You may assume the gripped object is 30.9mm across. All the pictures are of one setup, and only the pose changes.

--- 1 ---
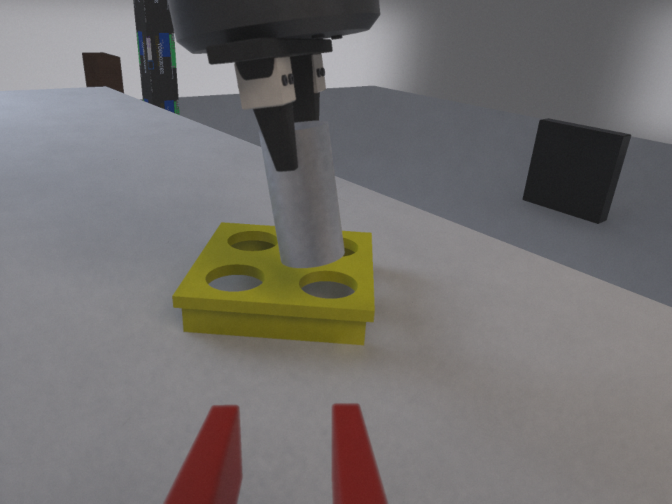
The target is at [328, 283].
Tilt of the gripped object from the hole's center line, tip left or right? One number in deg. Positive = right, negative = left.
10.3

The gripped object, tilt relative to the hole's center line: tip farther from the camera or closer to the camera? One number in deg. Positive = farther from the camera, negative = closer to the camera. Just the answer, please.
-4.7

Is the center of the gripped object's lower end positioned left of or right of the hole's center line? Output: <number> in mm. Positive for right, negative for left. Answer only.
-9

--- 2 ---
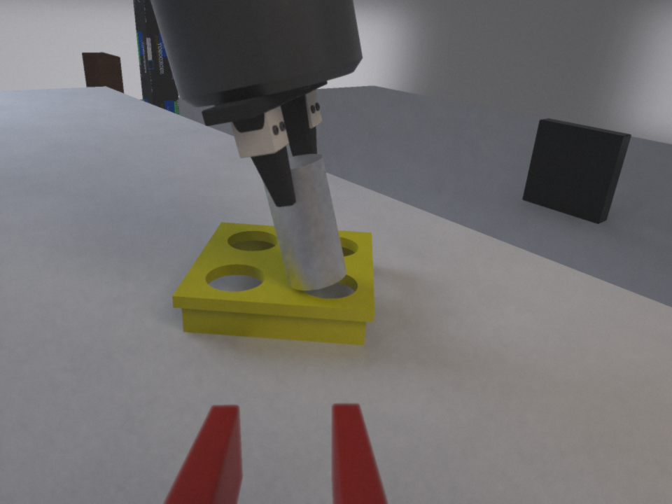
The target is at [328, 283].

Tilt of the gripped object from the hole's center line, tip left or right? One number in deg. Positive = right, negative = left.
14.5

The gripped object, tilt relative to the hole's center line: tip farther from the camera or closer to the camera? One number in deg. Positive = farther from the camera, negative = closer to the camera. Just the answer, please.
-3.3

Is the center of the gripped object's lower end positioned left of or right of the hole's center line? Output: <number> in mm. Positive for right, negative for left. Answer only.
-6

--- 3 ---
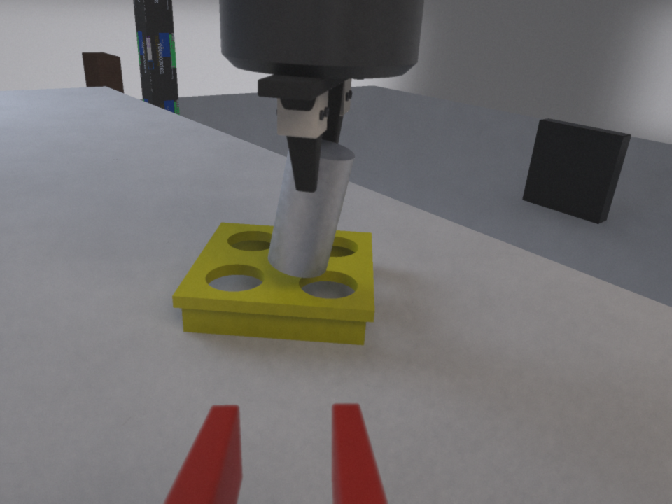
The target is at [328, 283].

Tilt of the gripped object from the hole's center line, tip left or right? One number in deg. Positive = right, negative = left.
-9.6

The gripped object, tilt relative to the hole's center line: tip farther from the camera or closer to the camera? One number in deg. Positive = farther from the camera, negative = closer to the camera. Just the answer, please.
2.6

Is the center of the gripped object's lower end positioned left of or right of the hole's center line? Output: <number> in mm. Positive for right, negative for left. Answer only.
-17

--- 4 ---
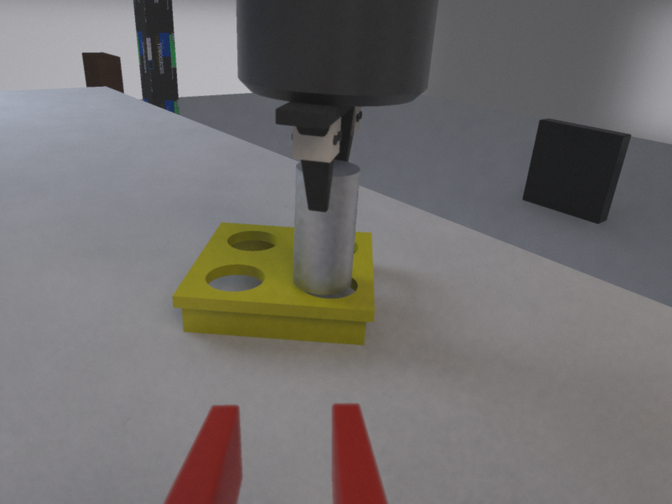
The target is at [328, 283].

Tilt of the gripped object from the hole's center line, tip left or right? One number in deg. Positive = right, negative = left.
-0.1

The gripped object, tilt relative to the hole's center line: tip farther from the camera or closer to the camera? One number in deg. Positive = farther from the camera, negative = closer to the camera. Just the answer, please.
-0.2

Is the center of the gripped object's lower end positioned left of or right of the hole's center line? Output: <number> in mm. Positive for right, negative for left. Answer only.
-3

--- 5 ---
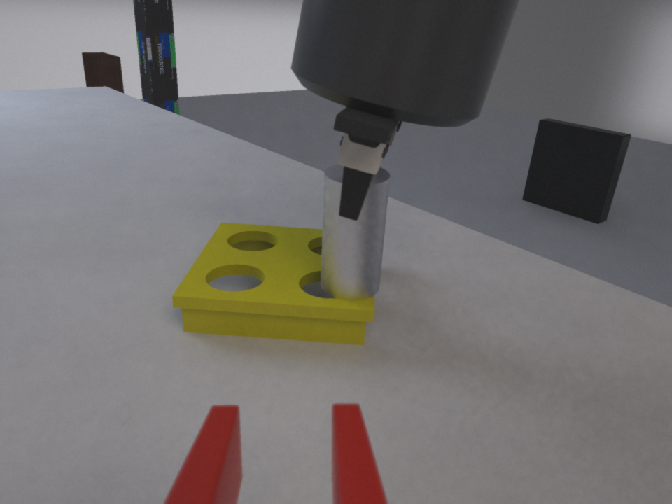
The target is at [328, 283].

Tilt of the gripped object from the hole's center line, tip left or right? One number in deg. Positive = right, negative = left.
0.7

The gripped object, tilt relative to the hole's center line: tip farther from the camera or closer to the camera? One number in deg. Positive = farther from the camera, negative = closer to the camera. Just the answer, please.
3.4

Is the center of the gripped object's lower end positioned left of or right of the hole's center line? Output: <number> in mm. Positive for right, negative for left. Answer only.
11

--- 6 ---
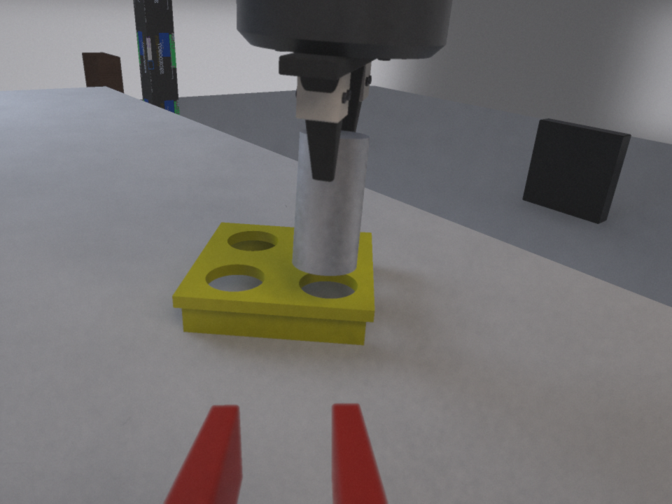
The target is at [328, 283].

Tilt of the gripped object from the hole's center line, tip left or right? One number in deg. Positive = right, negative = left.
-1.4

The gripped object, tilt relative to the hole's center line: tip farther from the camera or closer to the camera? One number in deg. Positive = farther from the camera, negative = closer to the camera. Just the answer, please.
-5.4

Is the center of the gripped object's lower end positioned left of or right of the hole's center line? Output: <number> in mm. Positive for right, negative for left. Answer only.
-3

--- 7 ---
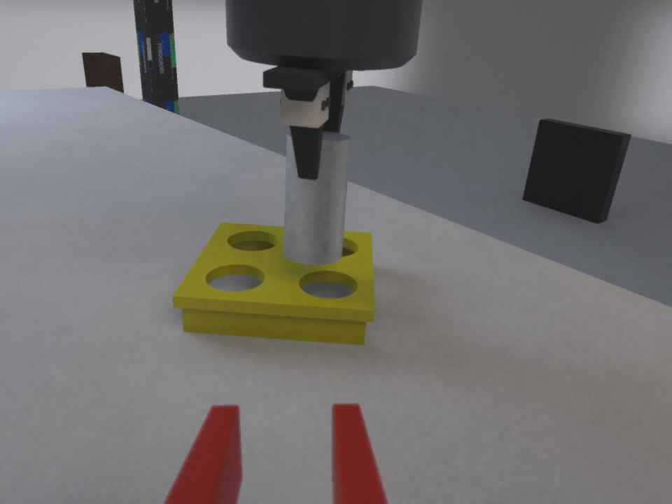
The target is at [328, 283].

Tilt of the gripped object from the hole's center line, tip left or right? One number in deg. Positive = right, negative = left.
-0.6

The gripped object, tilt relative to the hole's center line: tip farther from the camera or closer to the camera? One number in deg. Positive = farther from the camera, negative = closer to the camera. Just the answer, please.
-3.7

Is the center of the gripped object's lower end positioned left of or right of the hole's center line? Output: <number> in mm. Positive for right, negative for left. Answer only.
-9

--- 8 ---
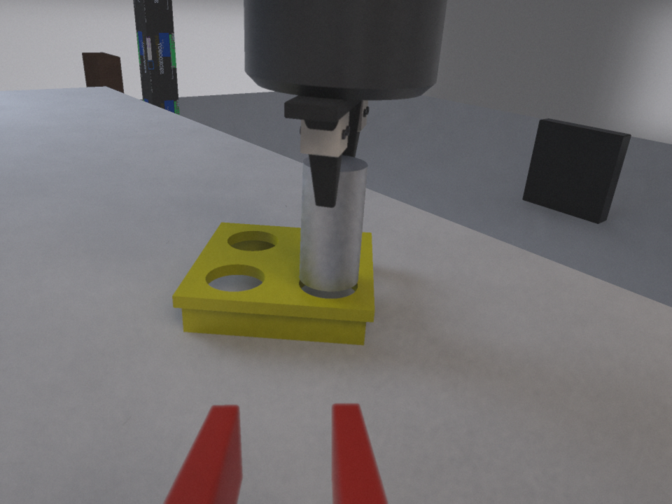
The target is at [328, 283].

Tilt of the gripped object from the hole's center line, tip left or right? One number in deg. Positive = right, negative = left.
0.0

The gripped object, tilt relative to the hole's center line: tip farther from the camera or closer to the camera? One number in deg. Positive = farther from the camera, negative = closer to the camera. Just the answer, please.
0.0

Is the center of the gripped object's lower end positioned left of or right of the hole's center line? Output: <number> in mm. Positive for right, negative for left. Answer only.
0
